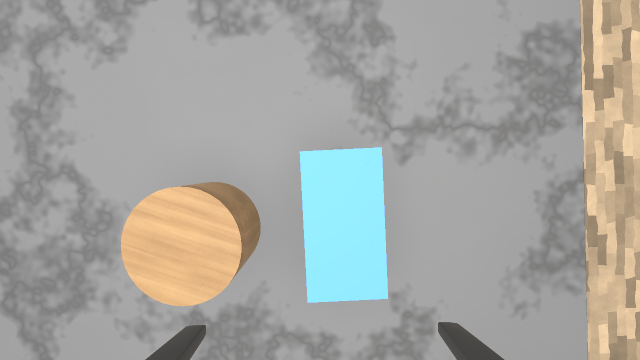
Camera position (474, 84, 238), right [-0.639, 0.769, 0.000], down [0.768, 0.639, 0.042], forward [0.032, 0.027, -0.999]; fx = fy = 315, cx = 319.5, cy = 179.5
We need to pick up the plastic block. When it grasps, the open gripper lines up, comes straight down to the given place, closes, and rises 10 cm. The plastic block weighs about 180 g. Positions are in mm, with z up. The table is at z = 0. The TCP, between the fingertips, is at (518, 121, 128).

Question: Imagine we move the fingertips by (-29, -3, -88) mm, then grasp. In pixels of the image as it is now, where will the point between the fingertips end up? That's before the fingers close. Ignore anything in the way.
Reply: (347, 220)

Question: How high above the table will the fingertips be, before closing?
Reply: 40 mm

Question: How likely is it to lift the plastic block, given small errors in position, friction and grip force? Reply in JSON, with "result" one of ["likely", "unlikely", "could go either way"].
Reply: {"result": "could go either way"}
